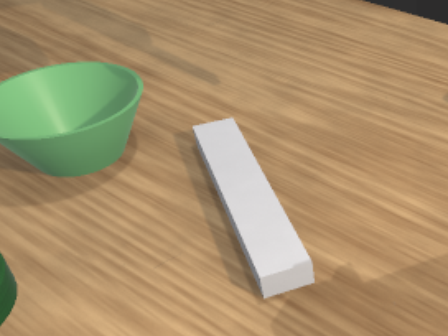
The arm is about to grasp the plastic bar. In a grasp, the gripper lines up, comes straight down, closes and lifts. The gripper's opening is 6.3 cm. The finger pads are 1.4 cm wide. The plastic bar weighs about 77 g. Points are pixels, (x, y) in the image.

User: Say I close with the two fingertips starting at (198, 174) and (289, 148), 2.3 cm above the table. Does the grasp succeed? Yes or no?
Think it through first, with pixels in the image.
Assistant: Way in: clear.
Between the pads: nothing. They close 0.7 cm short of it.
Answer: No
